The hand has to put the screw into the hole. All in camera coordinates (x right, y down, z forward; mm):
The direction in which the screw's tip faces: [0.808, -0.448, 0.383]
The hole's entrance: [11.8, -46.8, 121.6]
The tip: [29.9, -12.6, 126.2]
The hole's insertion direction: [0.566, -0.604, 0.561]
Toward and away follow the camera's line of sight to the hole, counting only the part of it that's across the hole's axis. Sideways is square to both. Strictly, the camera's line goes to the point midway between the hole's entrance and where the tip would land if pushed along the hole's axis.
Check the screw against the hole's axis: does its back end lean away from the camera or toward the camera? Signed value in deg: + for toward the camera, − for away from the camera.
-12
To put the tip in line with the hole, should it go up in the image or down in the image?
Up
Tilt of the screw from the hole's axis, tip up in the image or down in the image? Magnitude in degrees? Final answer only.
Down, 16°
